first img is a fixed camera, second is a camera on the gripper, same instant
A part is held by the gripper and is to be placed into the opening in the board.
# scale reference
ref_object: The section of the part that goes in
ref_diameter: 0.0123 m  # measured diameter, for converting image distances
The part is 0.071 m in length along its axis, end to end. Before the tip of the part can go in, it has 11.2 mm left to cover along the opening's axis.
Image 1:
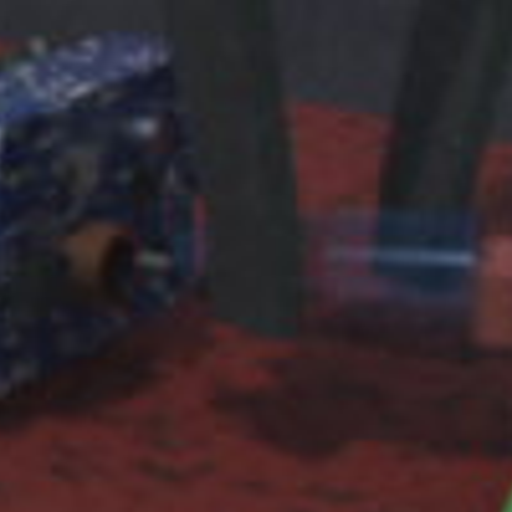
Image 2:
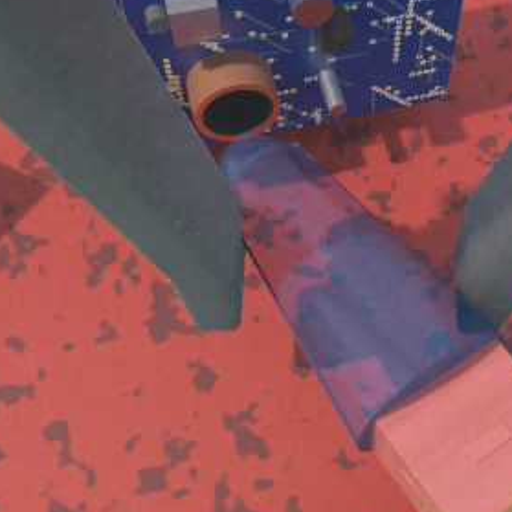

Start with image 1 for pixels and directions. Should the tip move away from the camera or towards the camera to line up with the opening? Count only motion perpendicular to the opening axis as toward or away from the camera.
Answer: away

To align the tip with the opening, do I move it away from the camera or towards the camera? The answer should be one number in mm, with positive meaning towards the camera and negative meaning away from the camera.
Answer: -3.0

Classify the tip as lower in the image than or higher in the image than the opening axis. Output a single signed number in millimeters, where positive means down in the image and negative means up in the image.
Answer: -3.9

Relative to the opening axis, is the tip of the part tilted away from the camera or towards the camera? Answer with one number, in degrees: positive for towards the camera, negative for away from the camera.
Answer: 19

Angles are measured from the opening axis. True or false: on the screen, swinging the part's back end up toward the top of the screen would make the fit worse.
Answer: True

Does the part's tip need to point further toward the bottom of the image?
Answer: No
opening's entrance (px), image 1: [117, 270]
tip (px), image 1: [171, 259]
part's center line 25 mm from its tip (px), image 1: [317, 273]
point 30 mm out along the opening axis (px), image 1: [272, 305]
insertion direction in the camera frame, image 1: [-0.80, -0.11, 0.59]
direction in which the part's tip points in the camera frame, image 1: [-0.96, -0.05, 0.29]
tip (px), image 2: [241, 151]
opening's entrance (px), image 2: [238, 113]
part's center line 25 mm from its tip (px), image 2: [327, 261]
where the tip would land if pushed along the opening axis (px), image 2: [227, 98]
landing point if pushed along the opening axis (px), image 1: [114, 246]

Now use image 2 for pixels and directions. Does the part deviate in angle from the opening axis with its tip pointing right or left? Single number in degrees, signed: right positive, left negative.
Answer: -20

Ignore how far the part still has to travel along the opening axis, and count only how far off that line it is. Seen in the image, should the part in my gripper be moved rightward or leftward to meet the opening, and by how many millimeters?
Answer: Rightward, 1.1 mm

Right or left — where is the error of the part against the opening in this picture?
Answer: Left
